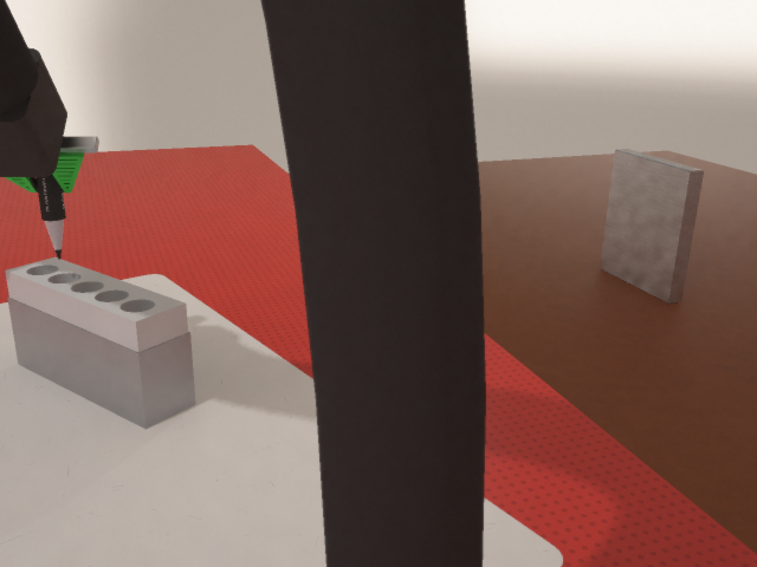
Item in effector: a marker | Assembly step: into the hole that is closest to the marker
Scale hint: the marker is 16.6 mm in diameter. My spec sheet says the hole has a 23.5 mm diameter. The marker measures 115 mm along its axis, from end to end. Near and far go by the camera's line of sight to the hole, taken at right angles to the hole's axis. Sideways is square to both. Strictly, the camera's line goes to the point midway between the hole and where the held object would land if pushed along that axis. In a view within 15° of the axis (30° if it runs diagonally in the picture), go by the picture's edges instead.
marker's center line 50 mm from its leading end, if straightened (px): (50, 193)
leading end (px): (59, 259)
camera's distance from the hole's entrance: 62.8 cm
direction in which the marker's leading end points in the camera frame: [-0.02, 0.93, 0.36]
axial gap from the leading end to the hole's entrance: 14.2 mm
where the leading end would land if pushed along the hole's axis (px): (61, 276)
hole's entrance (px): (64, 278)
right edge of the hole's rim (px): (81, 276)
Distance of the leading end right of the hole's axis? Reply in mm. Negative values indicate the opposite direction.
-1.7
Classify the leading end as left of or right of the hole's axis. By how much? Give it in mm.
left, 1.7 mm
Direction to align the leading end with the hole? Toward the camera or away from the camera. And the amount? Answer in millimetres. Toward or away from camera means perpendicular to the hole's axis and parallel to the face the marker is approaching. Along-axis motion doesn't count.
Can't tell exactly from this view: probably between 13.0 mm toward and 1.0 mm toward. I'd look again from closer, or from another side.
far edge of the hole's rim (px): (63, 273)
